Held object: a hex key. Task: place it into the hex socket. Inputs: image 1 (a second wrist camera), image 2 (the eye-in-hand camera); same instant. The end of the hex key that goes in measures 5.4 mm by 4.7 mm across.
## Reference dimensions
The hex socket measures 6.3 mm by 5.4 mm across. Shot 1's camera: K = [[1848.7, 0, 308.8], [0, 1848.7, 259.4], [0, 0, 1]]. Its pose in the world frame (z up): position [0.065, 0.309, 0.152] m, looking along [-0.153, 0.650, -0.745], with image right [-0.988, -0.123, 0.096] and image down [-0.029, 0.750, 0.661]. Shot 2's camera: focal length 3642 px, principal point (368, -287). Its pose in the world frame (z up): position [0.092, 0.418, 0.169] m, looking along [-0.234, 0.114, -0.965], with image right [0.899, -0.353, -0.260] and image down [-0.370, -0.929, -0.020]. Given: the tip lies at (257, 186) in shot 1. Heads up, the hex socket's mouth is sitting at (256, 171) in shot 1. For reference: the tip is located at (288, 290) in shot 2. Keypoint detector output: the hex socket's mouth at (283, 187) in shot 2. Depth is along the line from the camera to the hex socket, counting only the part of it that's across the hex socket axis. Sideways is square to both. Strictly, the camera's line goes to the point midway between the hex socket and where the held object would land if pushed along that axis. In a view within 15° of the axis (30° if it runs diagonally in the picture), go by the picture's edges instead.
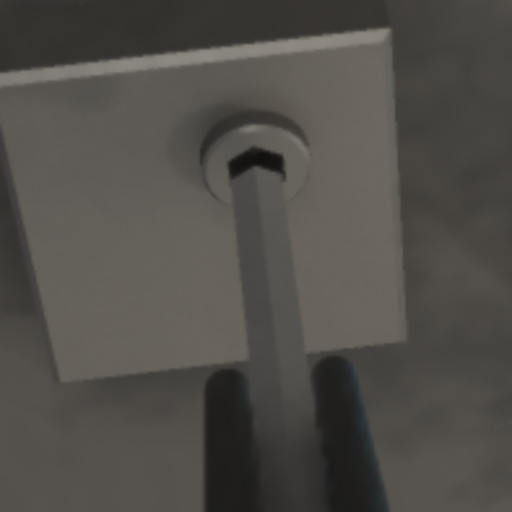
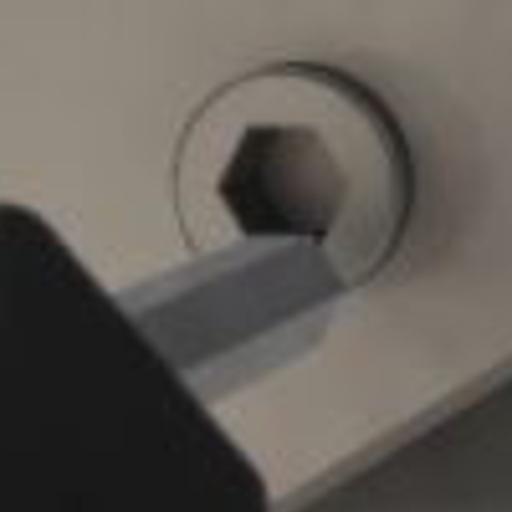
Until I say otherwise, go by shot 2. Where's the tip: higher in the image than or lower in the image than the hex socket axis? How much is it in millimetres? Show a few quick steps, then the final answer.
Tip at (288, 290), hex socket at (283, 187)
Gap along the axis ≈ 7.4 mm
Pushed straight in, it lands at (335, 267)
Its miss has a component of 94.6 px toward the bottom of the picture
Scale that way ≈ 22.81 px/mm
Offset = 94.6 / 22.81 = 4.1 mm
Final answer: 4.1 mm lower
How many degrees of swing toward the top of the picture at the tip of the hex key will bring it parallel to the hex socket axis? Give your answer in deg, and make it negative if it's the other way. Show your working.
Tip at (288, 290)
10 mm back along its center line: (216, 323)
If it were straight, that would be at (216, 323)
The difference has a component of 0.0 px toward the top of the picture
At about 25.58 px/mm, that's 0.0 / 25.58 = 0.0 mm
Its back end leans asin(0.0 / 10) = 0° that way
Final answer: 0
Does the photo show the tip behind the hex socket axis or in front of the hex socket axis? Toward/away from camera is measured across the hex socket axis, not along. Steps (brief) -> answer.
Shot 2: tip at (288, 290), hex socket at (283, 187)
Shot 1: tip at (257, 186), hex socket at (256, 171)
Let g be the gap along the axis, d the offset away from shot 2's camera, and s the offset downward in shot 2
s ≈ 4.1 mm
In shot 2 it looks 1.3 mm out along the axis: 0.3 g + 0.95 d - 0.04 s = 1.3
In shot 1 it looks 1.4 mm out along the axis: 0.63 g + 0.12 d - 0.77 s = 1.4
Solving: g = 7.4 mm, d = -0.8 mm
Final answer: In front
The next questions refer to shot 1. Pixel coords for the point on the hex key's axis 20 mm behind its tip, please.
(275, 337)
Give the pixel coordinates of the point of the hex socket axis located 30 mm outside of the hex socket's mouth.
(283, 394)
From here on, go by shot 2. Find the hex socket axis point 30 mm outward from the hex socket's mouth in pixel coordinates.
(49, 274)
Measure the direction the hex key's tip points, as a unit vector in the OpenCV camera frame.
[0.26, 0.02, 0.97]
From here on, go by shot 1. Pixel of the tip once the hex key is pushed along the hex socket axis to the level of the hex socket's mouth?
(251, 137)
